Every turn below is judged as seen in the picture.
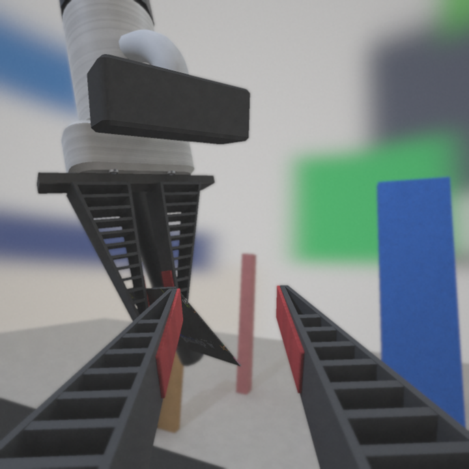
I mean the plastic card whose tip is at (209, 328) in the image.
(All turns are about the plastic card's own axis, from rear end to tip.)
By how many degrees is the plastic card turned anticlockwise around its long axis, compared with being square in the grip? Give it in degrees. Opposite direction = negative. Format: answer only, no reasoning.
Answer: 31

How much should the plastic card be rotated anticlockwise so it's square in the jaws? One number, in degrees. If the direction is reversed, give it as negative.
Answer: -31
